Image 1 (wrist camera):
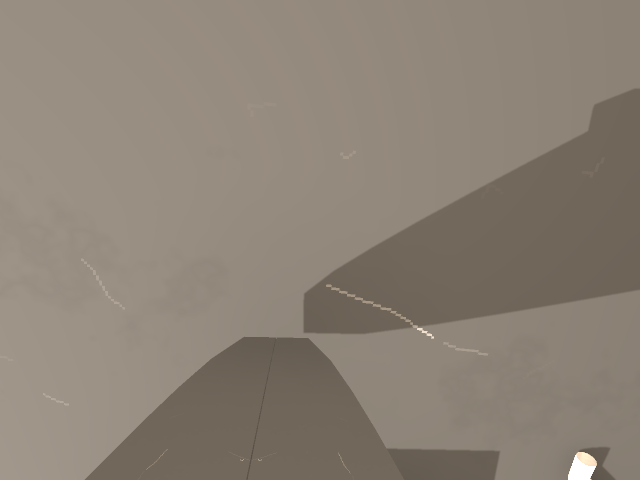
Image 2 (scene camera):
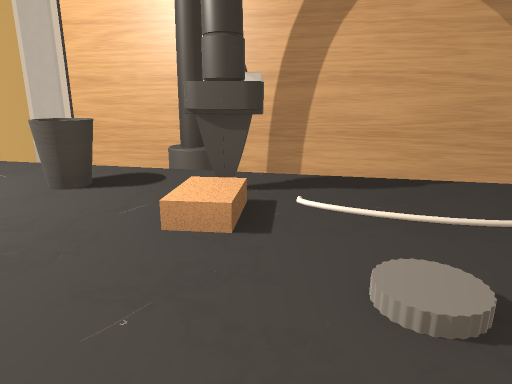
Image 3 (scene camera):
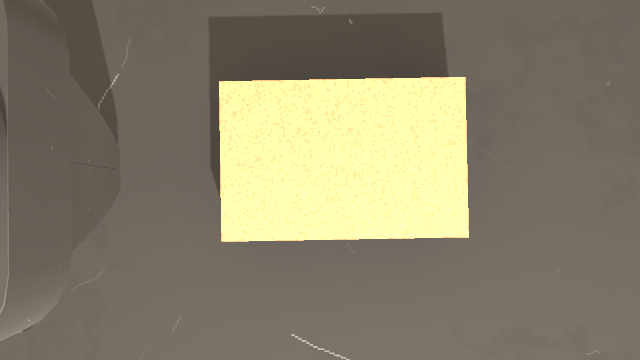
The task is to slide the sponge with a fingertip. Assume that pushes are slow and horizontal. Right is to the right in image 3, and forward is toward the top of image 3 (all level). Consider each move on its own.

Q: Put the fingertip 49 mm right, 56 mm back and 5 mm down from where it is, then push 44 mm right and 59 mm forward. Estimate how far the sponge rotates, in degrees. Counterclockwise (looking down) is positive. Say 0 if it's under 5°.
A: -13

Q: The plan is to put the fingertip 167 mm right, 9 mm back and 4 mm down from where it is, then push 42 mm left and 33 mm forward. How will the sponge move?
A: It slides, and turns counterclockwise by about 15° (seen from above).

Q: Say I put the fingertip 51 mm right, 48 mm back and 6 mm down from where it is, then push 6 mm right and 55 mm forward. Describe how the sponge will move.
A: It slides, and turns clockwise by about 40° (seen from above).

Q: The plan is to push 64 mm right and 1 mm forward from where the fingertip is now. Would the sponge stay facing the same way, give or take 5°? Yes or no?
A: Yes

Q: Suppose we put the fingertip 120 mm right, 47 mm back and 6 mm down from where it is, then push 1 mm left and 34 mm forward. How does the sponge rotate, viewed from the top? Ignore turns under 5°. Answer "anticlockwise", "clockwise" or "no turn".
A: anticlockwise

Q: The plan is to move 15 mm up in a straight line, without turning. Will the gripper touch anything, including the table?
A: No

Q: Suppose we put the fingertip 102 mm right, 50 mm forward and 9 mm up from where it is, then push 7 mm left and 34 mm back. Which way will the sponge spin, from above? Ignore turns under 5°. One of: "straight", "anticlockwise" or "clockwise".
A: straight

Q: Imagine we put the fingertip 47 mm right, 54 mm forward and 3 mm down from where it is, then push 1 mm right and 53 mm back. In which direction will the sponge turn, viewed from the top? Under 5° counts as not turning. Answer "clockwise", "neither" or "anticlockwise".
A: anticlockwise

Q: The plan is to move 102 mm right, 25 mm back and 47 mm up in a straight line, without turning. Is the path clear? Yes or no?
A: Yes

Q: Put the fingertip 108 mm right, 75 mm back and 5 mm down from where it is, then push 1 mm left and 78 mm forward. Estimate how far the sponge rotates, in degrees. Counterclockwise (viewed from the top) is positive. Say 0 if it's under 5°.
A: 20
